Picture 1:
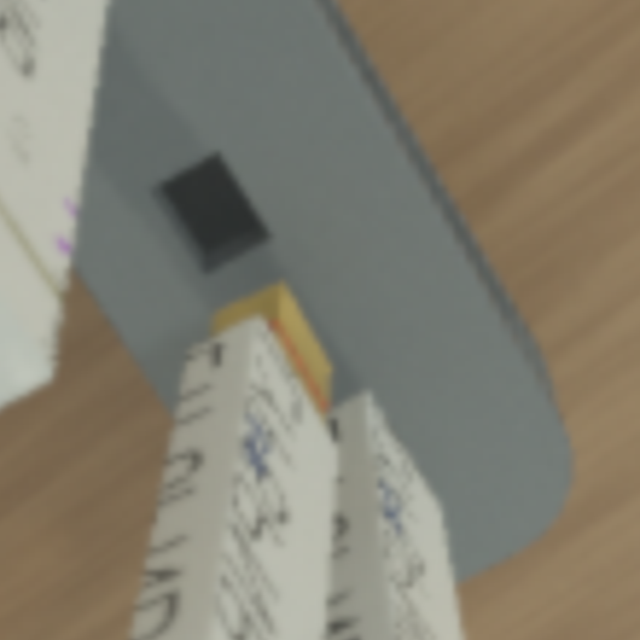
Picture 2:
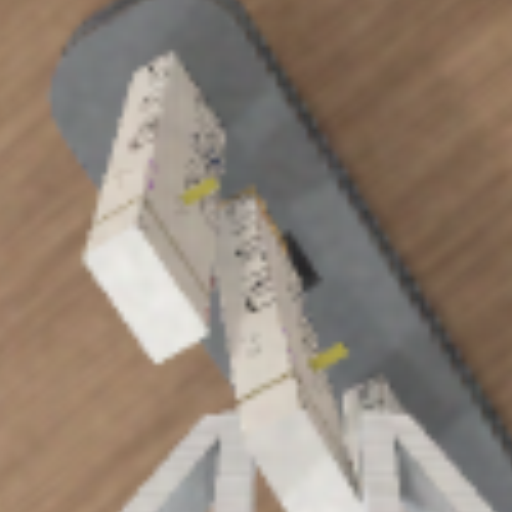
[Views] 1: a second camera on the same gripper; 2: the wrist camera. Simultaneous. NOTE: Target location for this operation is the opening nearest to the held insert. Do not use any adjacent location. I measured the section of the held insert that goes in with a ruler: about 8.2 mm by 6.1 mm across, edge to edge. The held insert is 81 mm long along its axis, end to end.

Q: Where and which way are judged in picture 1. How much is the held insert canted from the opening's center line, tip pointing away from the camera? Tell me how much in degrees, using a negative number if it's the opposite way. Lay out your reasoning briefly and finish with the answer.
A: If it were straight, the held insert would be seen about 24° from end-on
It's seen about 26° from end-on
Its back end leans 26 - 24 = 2° away from the camera, so its tip points toward the camera
Answer: -2

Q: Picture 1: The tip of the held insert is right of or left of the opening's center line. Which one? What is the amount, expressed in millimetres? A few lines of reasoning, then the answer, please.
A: Tip at [273, 337], opening at [211, 214]
Gap along the axis ≈ 5.4 mm
Pushed straight in, it lands at [271, 310]
Its miss has a component of 58.3 px right
Scale that way ≈ 12.52 px/mm
Offset = 58.3 / 12.52 = 4.7 mm
Answer: Right, 4.7 mm

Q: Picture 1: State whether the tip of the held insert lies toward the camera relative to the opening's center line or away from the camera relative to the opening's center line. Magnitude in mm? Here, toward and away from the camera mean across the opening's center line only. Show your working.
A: Picture 1: tip at [273, 337], opening at [211, 214]
Picture 2: tip at [247, 222], opening at [285, 267]
Let g be the gap along the axis, d the offset away from picture 1's camera, and s the offset to the right in picture 1
s ≈ 4.7 mm
In picture 1 it looks 9.6 mm out along the axis: 0.36 g + 0.93 d - 0.03 s = 9.6
In picture 2 it looks -6.0 mm out along the axis: 0.34 g - 0.94 d + 0.02 s = -6.0
Solving: g = 5.3 mm, d = 8.4 mm
Answer: Away, 8.4 mm

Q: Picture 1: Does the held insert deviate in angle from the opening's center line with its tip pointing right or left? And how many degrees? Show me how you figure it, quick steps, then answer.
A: Tip at [273, 337]
30 mm back along its center line: [246, 529]
If it were straight, that would be at [282, 518]
The difference has a component of 35.4 px left
At about 14.79 px/mm, that's 35.4 / 14.79 = 2.4 mm
Its back end leans asin(2.4 / 30) = 5° that way, so its tip points right
Answer: Right, 5°

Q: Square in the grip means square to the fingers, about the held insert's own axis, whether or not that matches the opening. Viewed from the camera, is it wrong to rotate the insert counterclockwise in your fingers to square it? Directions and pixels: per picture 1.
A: Yes

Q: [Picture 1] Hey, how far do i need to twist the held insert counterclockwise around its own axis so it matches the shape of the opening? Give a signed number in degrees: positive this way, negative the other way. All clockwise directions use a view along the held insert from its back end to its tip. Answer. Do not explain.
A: 3

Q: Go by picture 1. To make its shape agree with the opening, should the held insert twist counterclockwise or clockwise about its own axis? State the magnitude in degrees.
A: Counterclockwise, 3°

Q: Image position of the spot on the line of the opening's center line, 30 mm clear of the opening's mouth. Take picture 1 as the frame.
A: [209, 373]

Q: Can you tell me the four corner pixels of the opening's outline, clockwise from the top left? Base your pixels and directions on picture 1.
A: [148, 190], [218, 150], [273, 238], [203, 276]

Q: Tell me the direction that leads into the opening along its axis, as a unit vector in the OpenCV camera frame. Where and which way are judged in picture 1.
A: [0.02, -0.45, 0.89]

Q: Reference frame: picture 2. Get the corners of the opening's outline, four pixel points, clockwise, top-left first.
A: [248, 254], [289, 230], [322, 281], [281, 304]

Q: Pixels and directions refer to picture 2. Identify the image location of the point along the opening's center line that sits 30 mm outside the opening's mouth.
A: [286, 352]

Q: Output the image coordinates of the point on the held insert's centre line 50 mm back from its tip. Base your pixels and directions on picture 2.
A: [278, 358]

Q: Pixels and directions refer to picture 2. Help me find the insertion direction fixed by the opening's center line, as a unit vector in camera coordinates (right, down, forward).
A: [-0.02, -0.38, 0.92]

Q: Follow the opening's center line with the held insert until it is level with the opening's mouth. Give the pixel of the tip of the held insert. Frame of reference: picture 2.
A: [247, 209]

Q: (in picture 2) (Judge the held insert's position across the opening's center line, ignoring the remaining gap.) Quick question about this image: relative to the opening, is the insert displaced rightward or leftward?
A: It's displaced leftward.
